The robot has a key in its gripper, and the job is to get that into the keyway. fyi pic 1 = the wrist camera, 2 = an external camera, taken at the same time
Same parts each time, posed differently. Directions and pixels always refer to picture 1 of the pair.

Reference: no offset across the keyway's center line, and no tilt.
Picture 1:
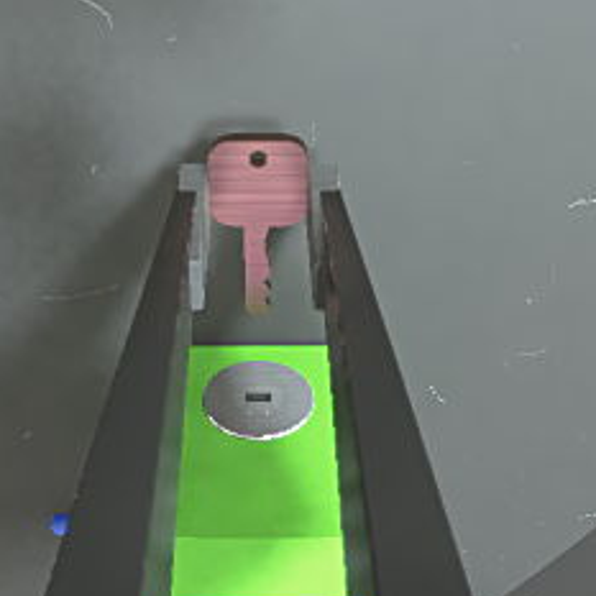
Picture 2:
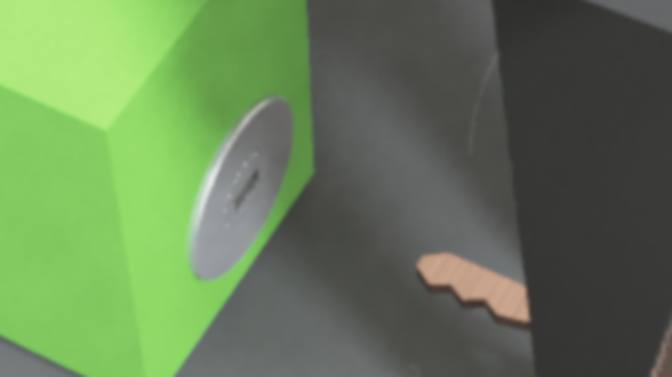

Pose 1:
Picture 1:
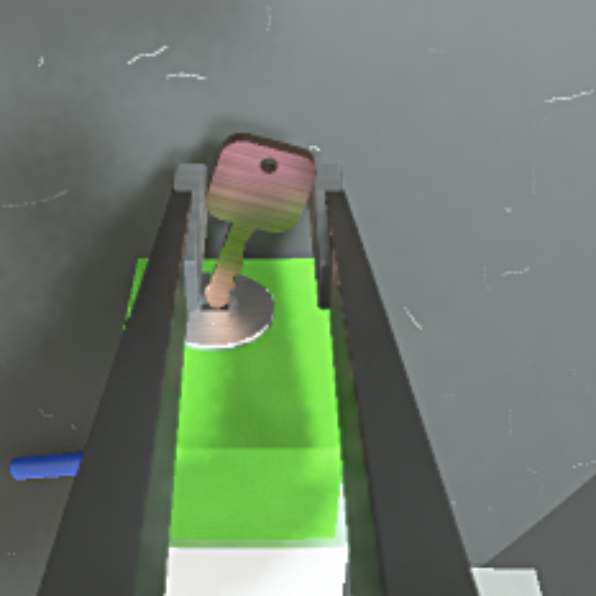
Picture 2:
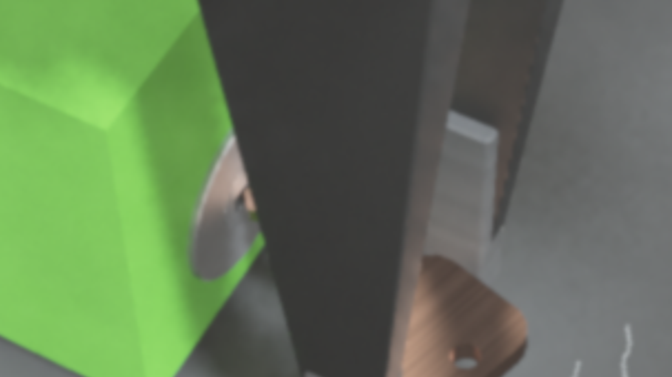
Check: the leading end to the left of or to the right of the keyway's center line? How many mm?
0 mm

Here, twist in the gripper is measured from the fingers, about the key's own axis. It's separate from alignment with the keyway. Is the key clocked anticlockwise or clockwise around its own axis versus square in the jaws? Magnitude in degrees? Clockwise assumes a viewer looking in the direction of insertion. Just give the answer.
Clockwise, 1°

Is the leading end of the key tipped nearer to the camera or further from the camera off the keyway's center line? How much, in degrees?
Further, 6°
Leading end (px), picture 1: (214, 304)
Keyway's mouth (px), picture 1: (214, 306)
